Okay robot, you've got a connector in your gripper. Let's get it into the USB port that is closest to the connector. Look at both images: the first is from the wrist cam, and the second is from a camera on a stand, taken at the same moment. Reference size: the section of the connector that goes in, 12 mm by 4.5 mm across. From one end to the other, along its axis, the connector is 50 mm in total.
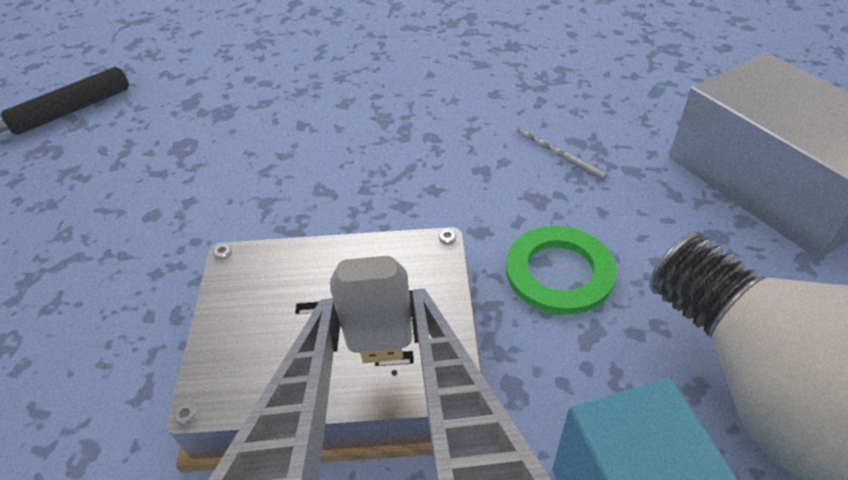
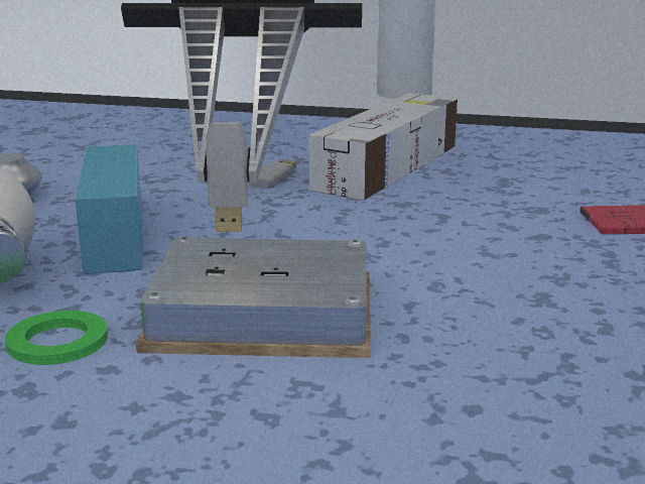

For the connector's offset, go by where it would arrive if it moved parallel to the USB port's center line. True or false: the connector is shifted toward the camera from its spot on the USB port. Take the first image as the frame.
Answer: True
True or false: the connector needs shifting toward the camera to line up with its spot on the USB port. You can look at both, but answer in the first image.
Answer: False
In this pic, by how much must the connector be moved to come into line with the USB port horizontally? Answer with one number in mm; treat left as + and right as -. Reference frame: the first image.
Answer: -3.4 mm
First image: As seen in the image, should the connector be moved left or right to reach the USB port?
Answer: Right
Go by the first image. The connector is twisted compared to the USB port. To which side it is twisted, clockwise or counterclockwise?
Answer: Counterclockwise
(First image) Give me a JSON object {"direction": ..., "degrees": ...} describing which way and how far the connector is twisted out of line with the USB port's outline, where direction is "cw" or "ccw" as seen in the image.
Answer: {"direction": "ccw", "degrees": 3}
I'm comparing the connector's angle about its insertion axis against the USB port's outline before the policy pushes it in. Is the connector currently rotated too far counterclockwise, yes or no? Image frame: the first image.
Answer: Yes.
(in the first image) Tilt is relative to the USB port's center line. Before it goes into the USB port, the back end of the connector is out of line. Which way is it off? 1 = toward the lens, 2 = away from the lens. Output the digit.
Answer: 1
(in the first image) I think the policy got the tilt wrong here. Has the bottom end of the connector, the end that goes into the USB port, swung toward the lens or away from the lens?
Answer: away
